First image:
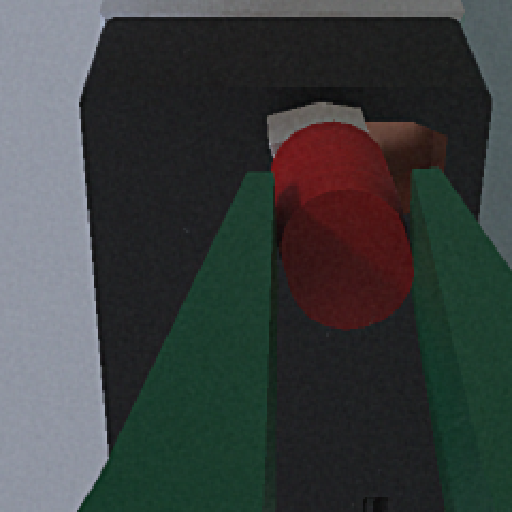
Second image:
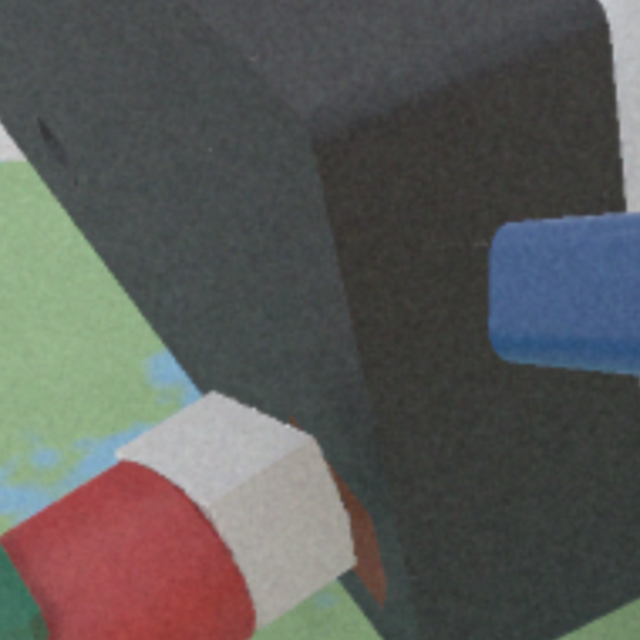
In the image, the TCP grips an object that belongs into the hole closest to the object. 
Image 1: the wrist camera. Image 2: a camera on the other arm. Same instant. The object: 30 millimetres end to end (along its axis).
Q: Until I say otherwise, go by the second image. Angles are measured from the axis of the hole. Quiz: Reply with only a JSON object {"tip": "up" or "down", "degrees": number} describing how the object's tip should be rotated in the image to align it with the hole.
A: {"tip": "down", "degrees": 8}
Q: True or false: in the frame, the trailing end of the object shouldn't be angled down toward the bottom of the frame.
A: True
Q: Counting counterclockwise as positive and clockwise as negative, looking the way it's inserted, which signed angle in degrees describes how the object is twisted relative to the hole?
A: 15°
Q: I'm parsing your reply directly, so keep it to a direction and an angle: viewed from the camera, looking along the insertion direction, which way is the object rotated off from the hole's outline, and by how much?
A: counterclockwise 15°
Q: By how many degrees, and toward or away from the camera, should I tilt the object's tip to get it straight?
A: 7 degrees, toward the camera.
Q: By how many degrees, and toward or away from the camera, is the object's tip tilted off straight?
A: 7 degrees, away from the camera.
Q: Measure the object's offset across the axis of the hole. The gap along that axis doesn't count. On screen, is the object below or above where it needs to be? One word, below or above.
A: above
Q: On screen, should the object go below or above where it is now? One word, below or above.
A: below
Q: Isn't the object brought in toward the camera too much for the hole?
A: Yes
